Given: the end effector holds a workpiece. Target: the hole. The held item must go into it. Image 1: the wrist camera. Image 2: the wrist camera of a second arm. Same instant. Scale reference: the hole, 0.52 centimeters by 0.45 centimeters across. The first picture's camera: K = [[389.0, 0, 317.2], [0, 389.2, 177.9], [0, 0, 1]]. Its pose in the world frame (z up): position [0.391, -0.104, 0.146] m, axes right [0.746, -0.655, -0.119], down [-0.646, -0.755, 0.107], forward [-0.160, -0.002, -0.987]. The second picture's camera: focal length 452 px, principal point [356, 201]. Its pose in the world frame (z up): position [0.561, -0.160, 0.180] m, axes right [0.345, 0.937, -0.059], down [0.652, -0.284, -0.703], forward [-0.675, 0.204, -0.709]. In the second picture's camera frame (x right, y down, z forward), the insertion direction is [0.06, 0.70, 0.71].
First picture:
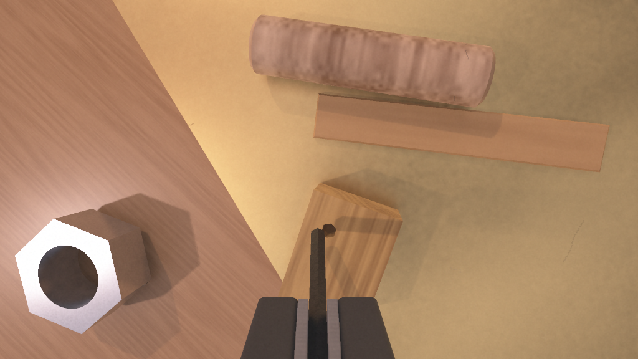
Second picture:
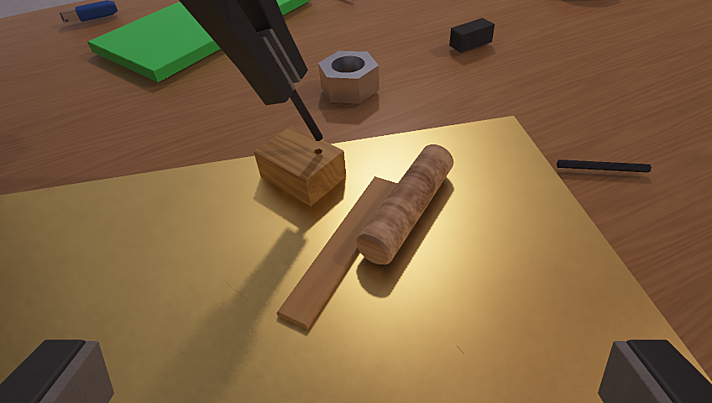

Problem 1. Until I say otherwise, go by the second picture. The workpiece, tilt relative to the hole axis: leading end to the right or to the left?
Right
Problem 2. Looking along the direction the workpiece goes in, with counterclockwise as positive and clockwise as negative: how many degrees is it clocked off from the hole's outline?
17°
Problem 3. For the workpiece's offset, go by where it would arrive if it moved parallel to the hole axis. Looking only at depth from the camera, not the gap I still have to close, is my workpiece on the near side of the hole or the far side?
It's on the far side.
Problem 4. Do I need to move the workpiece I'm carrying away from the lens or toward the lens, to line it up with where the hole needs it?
I need to move it toward the lens.
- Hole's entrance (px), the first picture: [328, 230]
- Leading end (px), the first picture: [317, 233]
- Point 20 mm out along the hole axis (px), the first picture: [322, 247]
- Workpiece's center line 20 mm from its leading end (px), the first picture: [317, 274]
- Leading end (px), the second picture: [319, 138]
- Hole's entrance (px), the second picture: [318, 151]
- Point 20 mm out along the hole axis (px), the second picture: [313, 122]
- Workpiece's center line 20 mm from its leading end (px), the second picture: [303, 110]
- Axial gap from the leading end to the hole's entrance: 0.7 cm
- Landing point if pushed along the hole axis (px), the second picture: [321, 148]
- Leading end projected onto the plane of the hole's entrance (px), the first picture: [320, 228]
